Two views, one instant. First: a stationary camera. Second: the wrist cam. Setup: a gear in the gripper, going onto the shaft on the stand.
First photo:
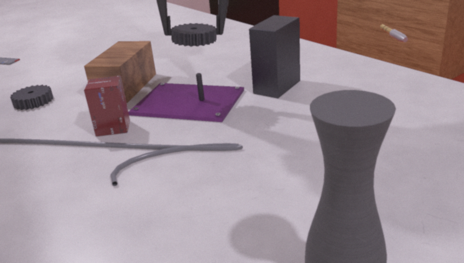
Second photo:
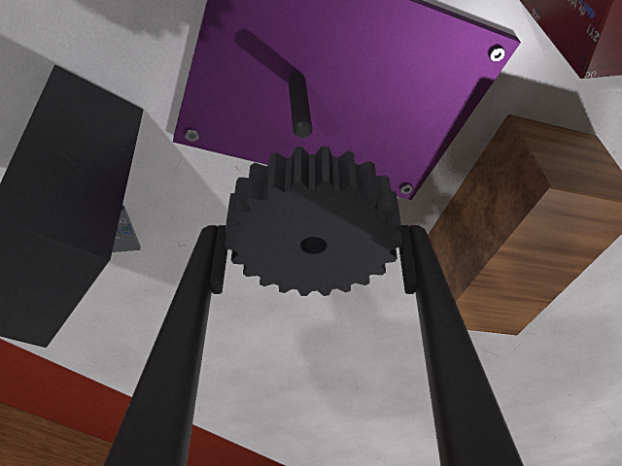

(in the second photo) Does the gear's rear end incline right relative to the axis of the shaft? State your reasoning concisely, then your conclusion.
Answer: Leading end at (313, 211)
10 mm back along its center line: (313, 242)
If it were straight, that would be at (317, 241)
The difference has a component of 3.8 px left
At about 4.34 px/mm, that's 3.8 / 4.34 = 0.9 mm
Its rear end leans asin(0.9 / 10) = 5° that way, so its leading end points right
Answer: No
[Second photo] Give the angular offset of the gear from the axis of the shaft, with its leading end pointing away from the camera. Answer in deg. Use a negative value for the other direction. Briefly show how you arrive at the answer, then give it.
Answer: Leading end at (313, 211)
10 mm back along its center line: (313, 242)
If it were straight, that would be at (317, 241)
The difference has a component of 0.6 px farther from the camera
At about 2.89 px/mm, that's 0.6 / 2.89 = 0.2 mm
Its rear end leans asin(0.2 / 10) = 1° that way, so its leading end points closer to the camera
Answer: -1
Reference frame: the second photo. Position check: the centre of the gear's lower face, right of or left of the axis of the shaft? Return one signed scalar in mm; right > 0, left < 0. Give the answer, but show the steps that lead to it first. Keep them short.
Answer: Leading end at (313, 211), shaft at (302, 131)
Gap along the axis ≈ 32.0 mm
Pushed straight on, it lands at (303, 131)
Its miss has a component of 0.9 px right
Scale that way ≈ 3.54 px/mm
Offset = 0.9 / 3.54 = 0.3 mm
Answer: +0.3
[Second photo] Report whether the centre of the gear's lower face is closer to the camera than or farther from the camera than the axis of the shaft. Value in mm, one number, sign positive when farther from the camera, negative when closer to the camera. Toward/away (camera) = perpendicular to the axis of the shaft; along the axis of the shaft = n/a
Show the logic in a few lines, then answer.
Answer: The second photo: leading end at (313, 211), shaft at (302, 131)
The first photo: leading end at (194, 40), shaft at (198, 73)
Let g be the gap along the axis, d the offset away from the second photo's camera, and s the offset to the right in the second photo
s ≈ 0.3 mm
In the second photo it looks 19.1 mm out along the axis: 0.59 g + 0.8 d = 19.1
In the first photo it looks 30.0 mm out along the axis: 0.93 g + 0.36 d - 0.02 s = 30.0
Solving: g = 32.2 mm, d = 0.1 mm
Answer: +0.1
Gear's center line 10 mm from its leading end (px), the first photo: (193, 29)
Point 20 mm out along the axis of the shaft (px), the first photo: (196, 53)
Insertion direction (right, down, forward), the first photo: [0.08, 0.88, 0.48]
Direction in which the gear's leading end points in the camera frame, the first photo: [0.00, 0.89, 0.45]
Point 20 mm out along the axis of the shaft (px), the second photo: (308, 178)
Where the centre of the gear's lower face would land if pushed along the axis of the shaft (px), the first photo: (198, 73)
